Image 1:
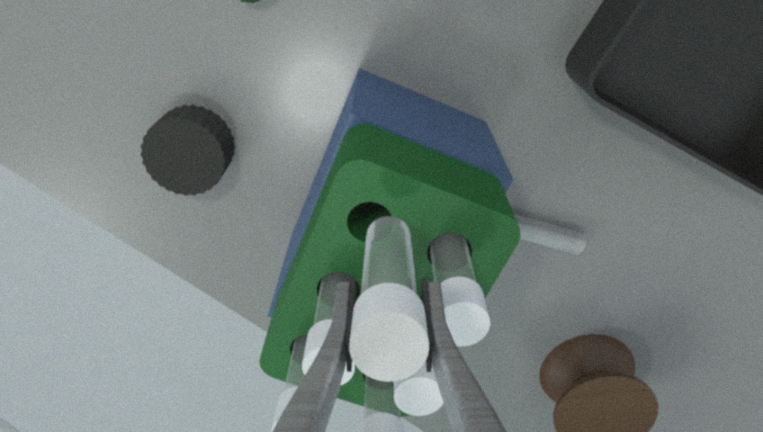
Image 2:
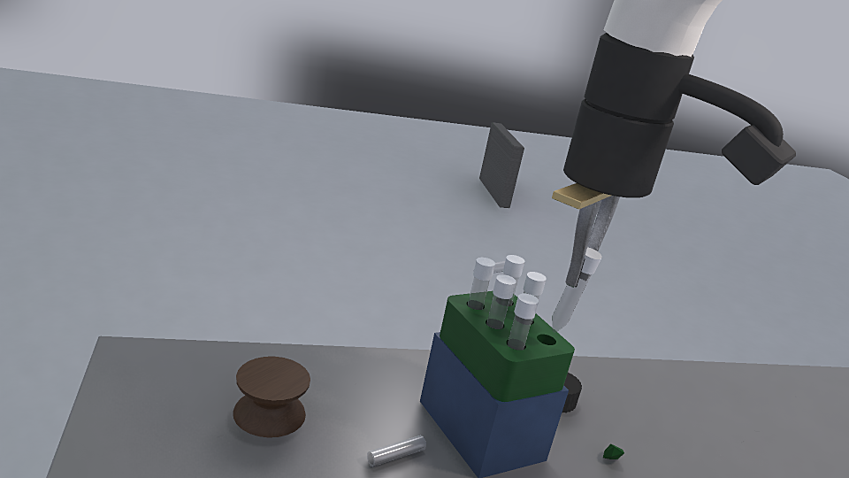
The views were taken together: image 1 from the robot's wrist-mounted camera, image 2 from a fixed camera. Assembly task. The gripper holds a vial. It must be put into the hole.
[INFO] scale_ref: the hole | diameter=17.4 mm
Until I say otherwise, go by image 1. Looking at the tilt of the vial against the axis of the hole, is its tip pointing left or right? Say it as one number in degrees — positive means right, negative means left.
0.2
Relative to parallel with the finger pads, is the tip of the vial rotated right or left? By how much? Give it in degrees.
0.1° left
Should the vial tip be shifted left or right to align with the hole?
left
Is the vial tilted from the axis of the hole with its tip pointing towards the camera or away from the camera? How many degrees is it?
8.4° away
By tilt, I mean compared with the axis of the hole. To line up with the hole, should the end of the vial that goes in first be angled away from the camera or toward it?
toward
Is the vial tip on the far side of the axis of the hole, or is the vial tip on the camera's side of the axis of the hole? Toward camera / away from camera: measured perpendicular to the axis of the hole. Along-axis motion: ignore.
camera's side
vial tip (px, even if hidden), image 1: (388, 224)
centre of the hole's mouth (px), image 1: (369, 222)
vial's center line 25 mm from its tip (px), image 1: (388, 251)
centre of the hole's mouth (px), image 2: (546, 339)
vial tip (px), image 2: (554, 331)
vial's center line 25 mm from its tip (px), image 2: (565, 308)
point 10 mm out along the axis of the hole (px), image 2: (549, 329)
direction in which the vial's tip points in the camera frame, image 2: [-0.28, 0.83, 0.48]
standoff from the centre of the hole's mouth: 0.0151 m
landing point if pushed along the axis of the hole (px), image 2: (549, 346)
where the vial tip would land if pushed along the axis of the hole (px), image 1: (388, 204)
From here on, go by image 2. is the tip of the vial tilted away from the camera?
yes
